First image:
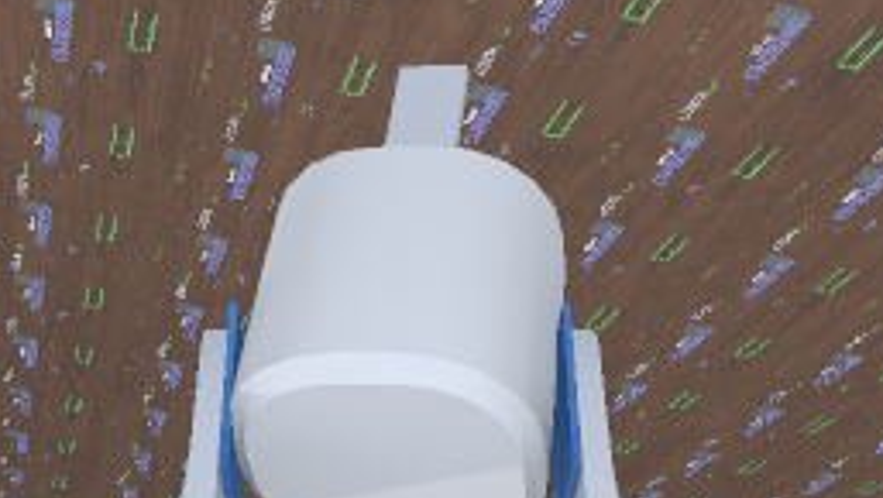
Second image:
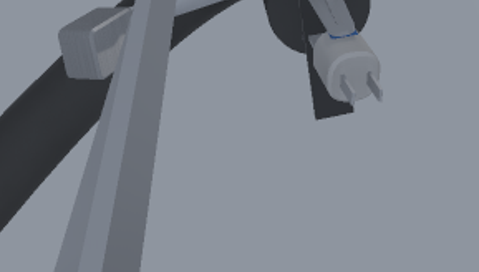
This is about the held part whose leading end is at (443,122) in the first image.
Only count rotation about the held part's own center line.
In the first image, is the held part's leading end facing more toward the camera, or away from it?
Away

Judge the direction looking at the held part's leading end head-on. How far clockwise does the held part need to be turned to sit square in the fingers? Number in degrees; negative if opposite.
-9

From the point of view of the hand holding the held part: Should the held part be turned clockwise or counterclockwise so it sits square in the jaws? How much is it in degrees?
9° clockwise

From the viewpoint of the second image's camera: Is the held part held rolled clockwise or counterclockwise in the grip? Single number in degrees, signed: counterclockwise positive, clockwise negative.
-9

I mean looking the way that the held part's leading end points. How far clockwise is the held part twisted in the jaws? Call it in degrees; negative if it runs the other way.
-9

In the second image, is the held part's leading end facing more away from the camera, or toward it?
Toward
